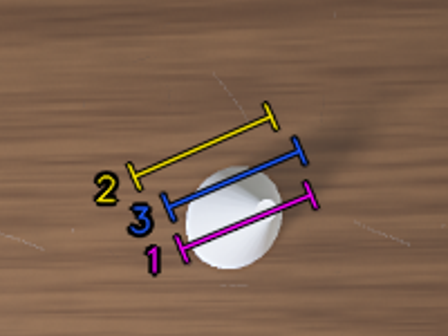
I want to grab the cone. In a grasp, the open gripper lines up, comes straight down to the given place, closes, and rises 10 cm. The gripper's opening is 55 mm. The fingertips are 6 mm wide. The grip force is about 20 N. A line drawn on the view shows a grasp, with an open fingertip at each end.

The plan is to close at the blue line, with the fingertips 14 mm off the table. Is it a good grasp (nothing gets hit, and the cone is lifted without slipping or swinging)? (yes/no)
no
